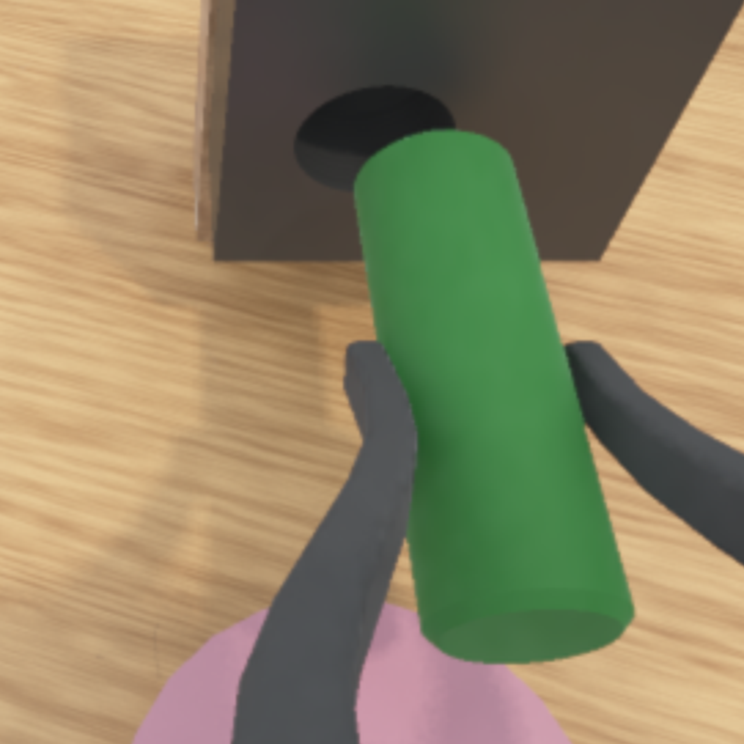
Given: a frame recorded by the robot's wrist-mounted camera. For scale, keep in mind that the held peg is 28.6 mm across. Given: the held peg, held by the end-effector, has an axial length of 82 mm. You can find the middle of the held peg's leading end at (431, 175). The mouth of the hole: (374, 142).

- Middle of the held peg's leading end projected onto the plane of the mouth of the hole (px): (420, 127)
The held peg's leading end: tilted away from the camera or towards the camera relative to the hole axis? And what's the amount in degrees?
0 degrees
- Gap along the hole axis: 11.9 mm
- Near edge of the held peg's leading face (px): (424, 132)
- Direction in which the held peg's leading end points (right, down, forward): [0.00, -0.78, 0.62]
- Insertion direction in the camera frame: [0.00, -0.78, 0.62]
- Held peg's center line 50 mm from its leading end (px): (483, 423)
